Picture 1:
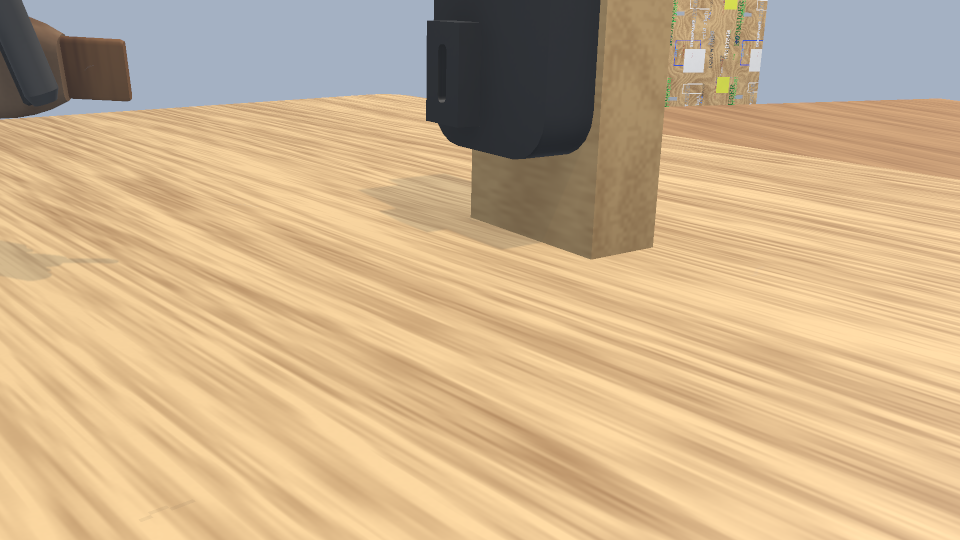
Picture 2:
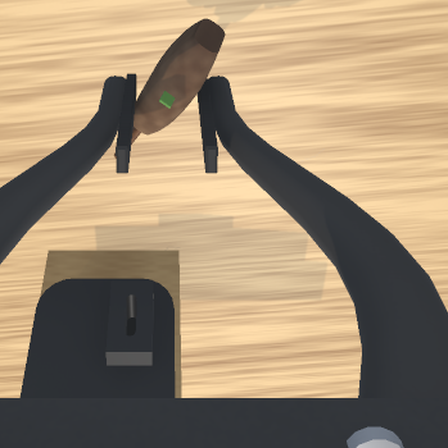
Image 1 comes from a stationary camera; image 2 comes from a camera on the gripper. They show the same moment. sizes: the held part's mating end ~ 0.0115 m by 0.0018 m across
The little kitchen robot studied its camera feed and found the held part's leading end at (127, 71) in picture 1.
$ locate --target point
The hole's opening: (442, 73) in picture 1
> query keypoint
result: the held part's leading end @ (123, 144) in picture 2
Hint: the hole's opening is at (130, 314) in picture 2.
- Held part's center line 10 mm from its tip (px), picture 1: (69, 67)
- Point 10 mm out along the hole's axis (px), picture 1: (403, 75)
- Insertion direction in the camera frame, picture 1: [0.81, -0.15, 0.57]
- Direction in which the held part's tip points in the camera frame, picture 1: [0.99, 0.03, 0.11]
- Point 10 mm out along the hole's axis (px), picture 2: (129, 292)
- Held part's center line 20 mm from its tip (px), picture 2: (167, 89)
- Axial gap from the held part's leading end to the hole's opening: 67.7 mm
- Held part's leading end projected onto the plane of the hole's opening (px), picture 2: (130, 322)
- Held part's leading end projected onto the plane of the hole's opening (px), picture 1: (441, 62)
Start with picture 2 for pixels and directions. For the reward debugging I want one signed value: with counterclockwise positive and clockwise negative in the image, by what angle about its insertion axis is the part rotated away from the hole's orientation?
-17°
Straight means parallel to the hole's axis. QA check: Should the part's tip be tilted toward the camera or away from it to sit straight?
The tip should be tilted 5° toward the camera.
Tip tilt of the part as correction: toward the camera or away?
As correction, the tip should be tilted 5° toward the camera.
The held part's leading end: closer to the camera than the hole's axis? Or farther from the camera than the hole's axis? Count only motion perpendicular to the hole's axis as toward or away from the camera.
Closer
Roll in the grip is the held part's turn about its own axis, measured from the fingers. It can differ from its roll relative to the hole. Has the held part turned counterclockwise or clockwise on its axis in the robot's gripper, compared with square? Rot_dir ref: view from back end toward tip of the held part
Clockwise
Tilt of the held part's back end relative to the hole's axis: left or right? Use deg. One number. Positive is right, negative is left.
31
